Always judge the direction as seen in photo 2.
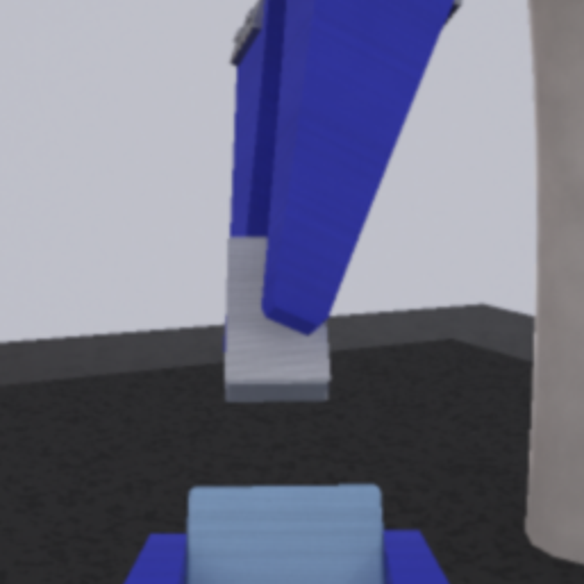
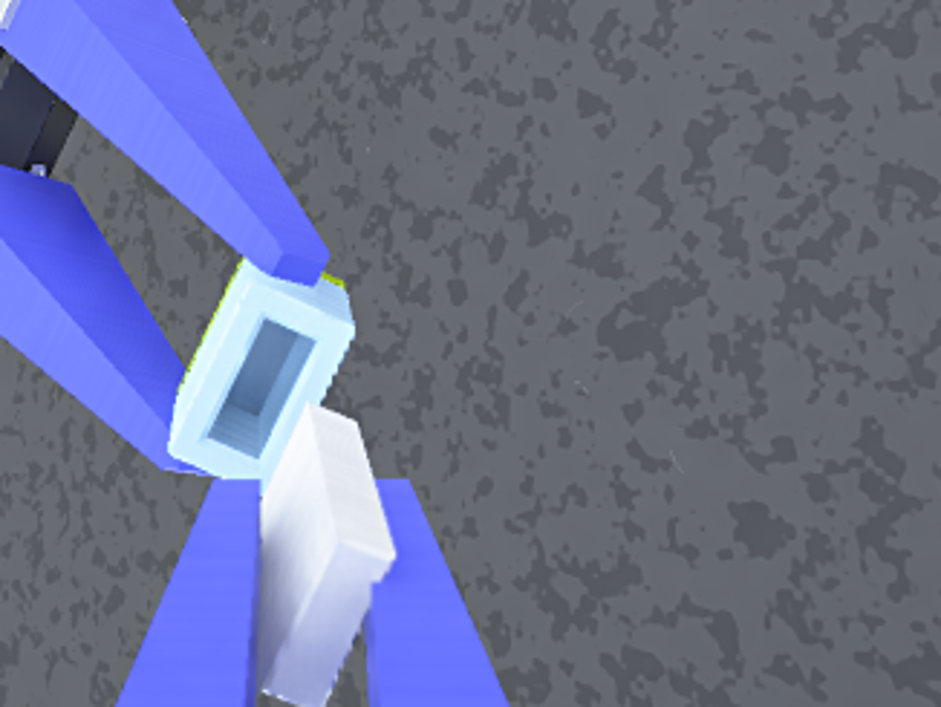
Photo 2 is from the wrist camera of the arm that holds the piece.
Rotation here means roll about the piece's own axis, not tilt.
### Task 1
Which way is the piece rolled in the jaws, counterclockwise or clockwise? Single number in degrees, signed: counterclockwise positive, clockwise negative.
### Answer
-25
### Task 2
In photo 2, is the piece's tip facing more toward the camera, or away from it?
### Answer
Away
